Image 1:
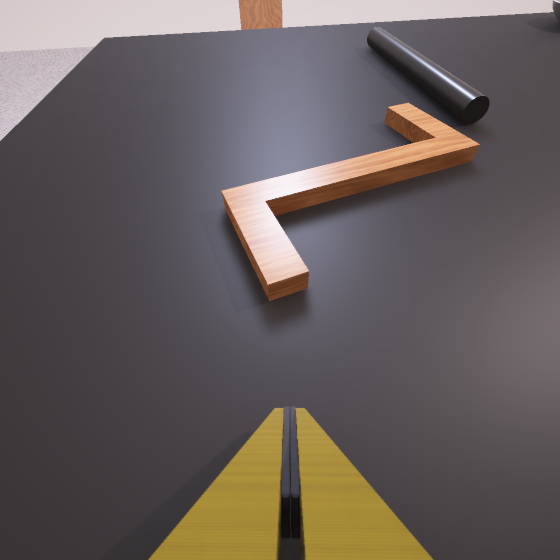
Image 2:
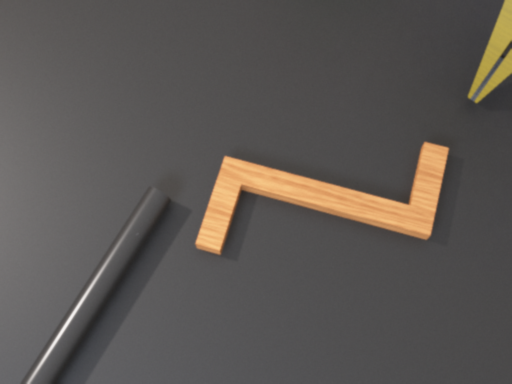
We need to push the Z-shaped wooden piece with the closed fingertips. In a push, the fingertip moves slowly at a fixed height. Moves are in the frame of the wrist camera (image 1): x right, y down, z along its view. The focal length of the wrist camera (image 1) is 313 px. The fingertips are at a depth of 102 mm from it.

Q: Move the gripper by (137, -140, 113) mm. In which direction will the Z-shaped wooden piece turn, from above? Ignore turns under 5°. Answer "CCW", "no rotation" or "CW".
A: no rotation
